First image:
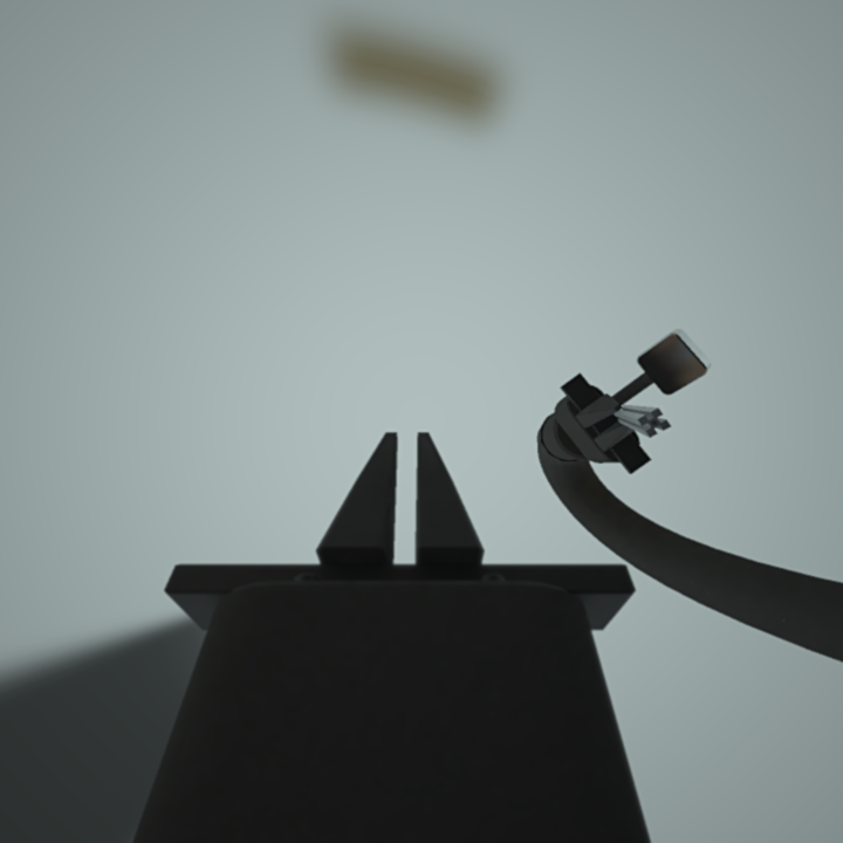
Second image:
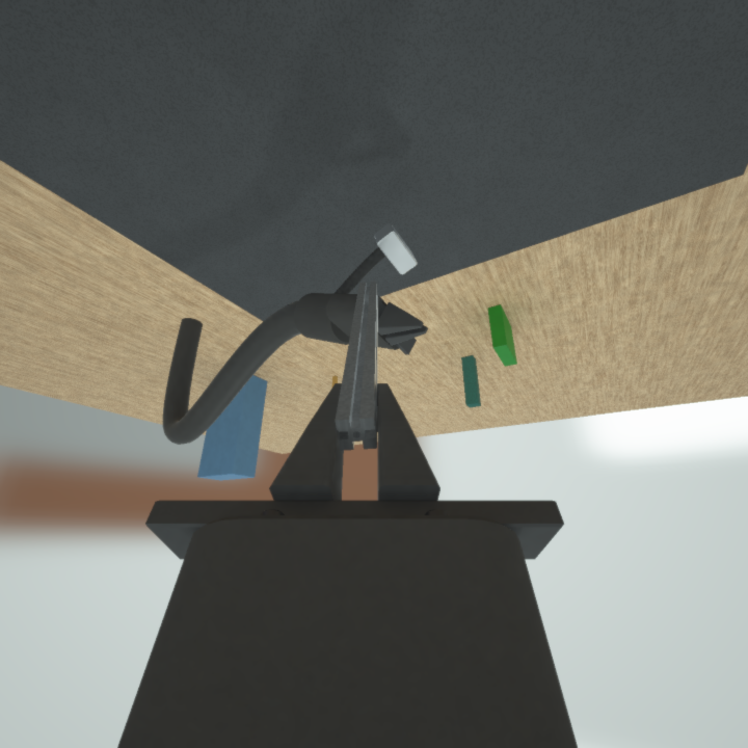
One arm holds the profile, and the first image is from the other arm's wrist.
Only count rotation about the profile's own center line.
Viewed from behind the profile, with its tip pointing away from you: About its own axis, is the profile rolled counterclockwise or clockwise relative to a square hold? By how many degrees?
Counterclockwise, 5°

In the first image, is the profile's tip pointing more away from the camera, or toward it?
Toward

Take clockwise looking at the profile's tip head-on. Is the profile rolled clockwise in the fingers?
Yes
